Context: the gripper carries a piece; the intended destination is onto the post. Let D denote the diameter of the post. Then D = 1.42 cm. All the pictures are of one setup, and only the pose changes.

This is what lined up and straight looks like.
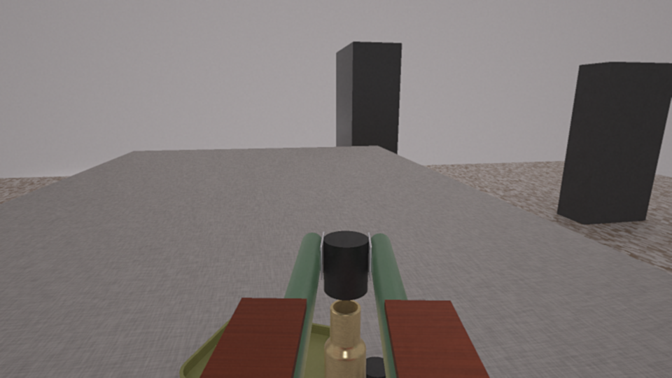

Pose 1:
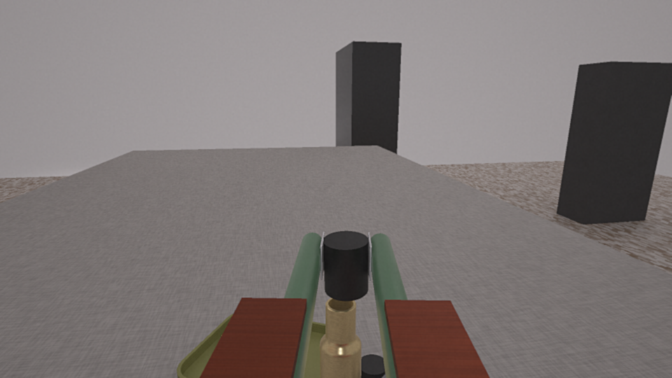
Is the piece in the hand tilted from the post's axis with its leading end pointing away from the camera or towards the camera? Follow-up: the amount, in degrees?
away, 3 deg
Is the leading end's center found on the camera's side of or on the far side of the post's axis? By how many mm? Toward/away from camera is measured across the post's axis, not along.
camera's side, 0.1 mm
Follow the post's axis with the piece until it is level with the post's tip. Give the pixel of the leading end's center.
[346, 303]

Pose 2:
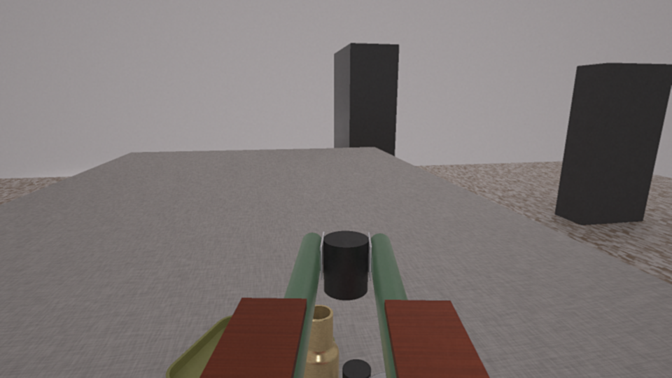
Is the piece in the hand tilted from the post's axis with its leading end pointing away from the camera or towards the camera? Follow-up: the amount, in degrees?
0 deg
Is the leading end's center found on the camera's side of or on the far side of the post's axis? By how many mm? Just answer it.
camera's side, 5.5 mm
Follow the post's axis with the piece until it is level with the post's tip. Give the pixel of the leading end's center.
[345, 318]

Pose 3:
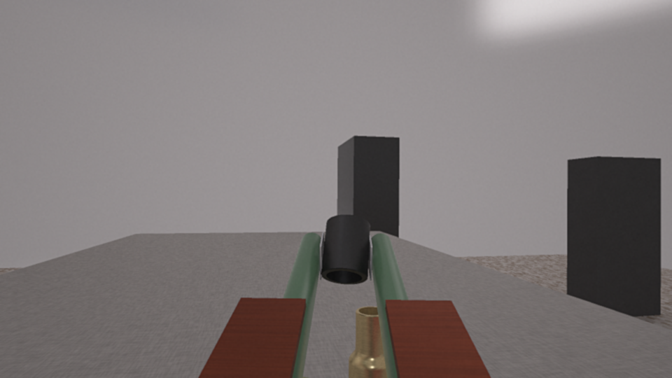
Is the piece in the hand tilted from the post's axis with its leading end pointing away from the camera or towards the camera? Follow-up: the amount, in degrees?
towards, 32 deg
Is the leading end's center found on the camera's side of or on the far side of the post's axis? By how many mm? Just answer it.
camera's side, 6.4 mm
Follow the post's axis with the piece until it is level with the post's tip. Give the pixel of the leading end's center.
[343, 315]

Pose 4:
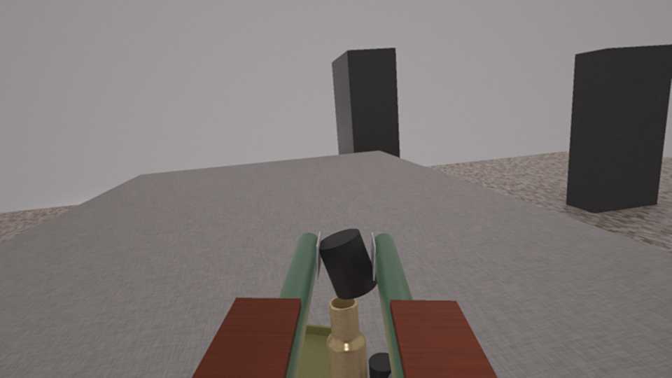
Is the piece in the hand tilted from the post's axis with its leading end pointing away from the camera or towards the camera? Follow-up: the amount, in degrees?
towards, 2 deg
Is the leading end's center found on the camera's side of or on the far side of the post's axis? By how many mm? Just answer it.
camera's side, 12.1 mm
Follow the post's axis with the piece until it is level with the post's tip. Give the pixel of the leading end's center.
[359, 314]

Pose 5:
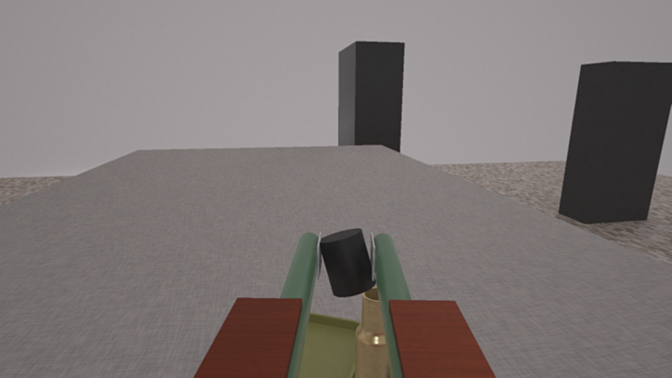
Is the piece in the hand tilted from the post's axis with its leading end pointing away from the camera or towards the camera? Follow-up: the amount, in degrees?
towards, 9 deg
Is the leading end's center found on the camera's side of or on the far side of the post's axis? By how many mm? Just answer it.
camera's side, 9.7 mm
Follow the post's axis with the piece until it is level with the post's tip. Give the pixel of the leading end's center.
[354, 304]

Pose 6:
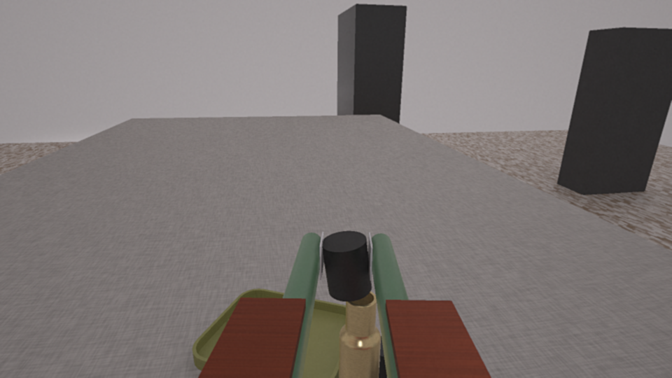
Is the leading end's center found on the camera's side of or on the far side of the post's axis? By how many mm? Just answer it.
far side, 0.2 mm
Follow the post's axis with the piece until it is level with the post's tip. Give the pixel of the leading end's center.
[350, 296]

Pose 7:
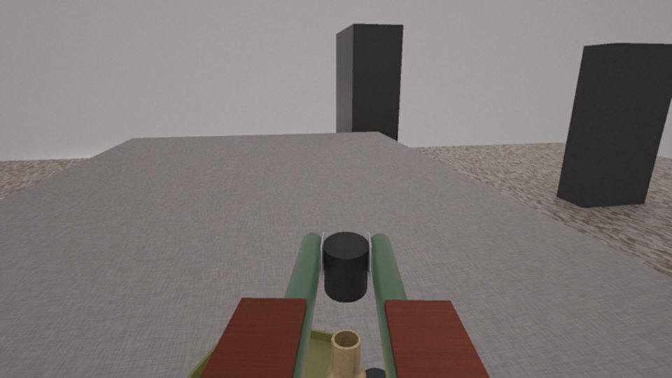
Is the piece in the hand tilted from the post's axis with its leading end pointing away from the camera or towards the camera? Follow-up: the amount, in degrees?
away, 11 deg
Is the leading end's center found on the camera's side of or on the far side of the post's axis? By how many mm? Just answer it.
far side, 3.5 mm
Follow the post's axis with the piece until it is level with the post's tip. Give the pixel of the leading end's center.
[345, 334]
